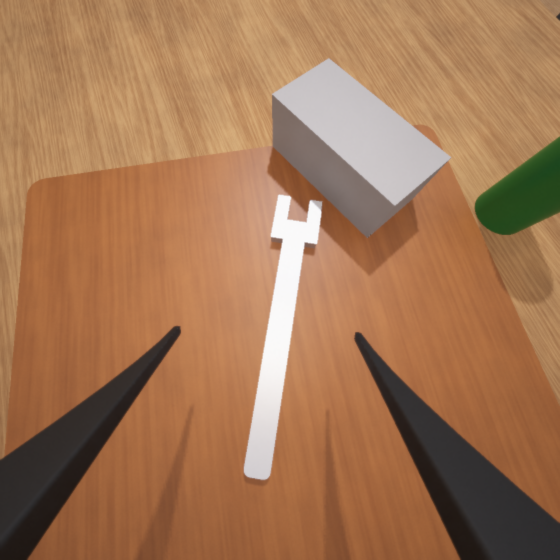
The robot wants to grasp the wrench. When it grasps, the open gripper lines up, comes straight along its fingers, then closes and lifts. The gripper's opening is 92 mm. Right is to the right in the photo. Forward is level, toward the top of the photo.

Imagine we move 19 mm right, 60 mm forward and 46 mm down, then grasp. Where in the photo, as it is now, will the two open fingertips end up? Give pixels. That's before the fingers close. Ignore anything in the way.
(235, 254) and (354, 259)

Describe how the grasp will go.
The fingers miss it, and close on air.
